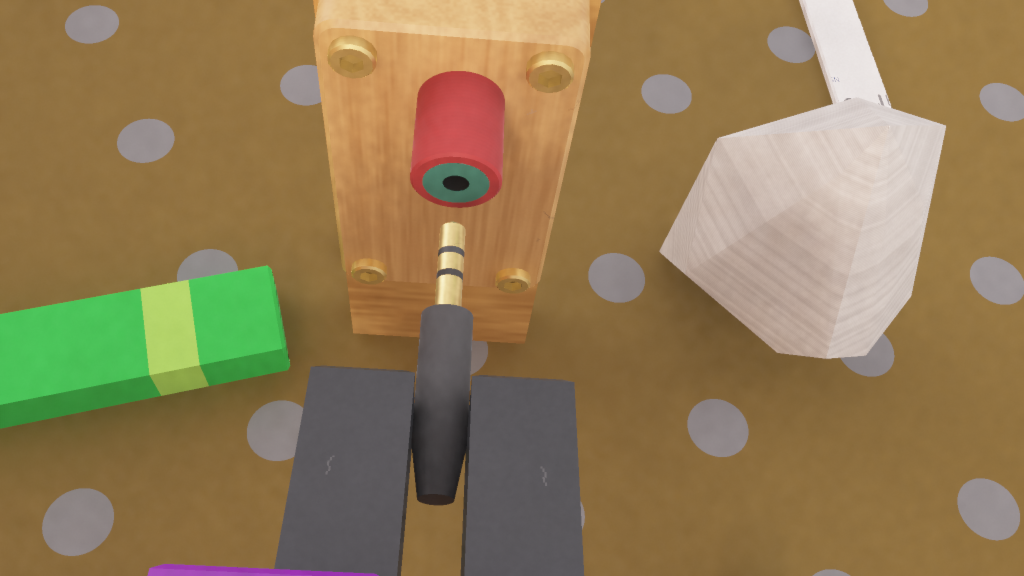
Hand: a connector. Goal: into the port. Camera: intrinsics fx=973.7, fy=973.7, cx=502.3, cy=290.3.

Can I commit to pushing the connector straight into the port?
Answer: Yes. It's lined up and straight, so slide it straight in.

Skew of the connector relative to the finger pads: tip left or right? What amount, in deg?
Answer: 0°

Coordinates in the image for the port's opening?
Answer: [455, 183]

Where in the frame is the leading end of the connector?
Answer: [453, 226]

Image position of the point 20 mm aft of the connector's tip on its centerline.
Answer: [444, 357]

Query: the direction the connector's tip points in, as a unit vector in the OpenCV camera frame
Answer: [0.03, -0.87, 0.49]

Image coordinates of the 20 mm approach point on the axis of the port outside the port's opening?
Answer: [448, 307]

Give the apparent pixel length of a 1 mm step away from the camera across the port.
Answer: 4.1

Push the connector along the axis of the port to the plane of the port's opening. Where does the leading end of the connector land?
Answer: [455, 183]

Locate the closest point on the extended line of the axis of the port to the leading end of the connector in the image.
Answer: [453, 226]
